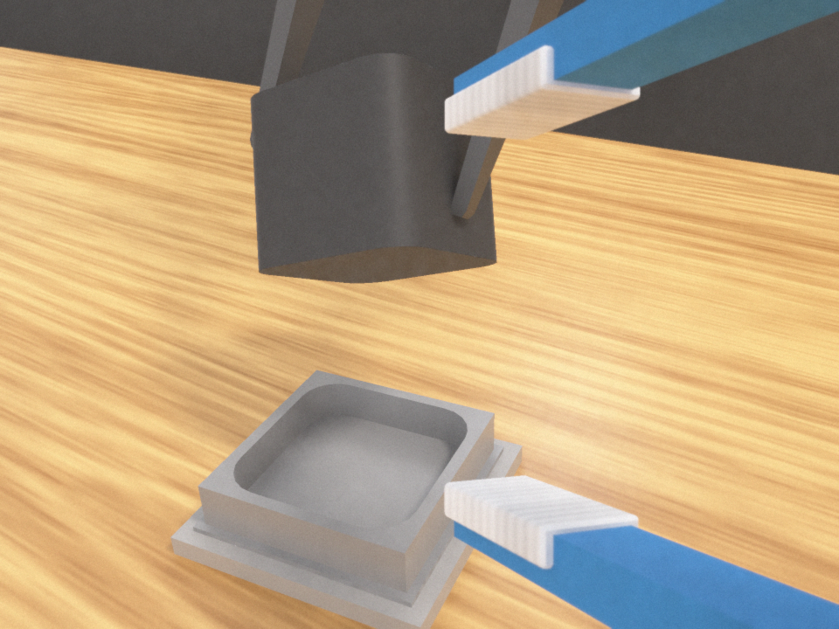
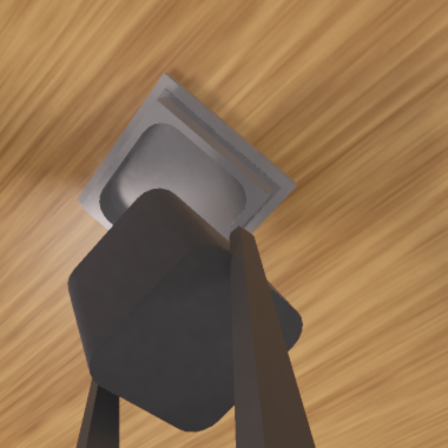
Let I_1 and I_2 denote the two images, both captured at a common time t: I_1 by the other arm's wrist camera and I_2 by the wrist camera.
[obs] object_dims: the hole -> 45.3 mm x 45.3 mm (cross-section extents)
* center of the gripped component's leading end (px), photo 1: (380, 267)
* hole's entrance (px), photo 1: (353, 447)
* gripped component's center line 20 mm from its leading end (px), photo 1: (375, 179)
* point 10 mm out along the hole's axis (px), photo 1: (351, 413)
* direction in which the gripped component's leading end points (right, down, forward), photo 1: [0.06, 0.99, -0.08]
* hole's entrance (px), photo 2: (169, 201)
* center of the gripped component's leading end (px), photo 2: (157, 273)
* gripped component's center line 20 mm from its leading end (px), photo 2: (178, 308)
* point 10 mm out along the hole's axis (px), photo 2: (161, 209)
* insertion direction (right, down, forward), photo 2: [0.29, -0.36, 0.89]
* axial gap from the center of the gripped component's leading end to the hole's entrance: 0.0415 m
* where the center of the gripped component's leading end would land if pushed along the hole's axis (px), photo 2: (192, 230)
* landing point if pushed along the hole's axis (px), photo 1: (389, 419)
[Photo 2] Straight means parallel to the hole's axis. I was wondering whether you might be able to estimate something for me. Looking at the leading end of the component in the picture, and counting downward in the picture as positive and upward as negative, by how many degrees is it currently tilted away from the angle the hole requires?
-5°
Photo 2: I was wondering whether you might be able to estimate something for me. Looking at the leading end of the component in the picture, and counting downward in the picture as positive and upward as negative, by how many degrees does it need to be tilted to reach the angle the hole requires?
+5°
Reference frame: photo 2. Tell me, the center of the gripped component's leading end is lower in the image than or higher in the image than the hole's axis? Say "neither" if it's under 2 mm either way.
lower
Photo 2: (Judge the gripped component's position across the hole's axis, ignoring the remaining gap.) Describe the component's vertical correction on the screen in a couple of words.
Move it up
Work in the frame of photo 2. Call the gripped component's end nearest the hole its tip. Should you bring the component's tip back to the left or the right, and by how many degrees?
The right, 34°
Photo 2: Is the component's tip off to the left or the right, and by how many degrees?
The left, 34°
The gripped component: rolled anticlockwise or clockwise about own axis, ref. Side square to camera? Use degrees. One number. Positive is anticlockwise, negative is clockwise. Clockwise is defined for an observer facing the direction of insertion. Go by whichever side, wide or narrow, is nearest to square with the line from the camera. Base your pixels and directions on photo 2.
19
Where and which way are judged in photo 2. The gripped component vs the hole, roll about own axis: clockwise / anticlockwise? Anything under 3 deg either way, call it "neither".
clockwise
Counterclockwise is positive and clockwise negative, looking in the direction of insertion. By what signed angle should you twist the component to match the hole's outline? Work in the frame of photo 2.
+7°
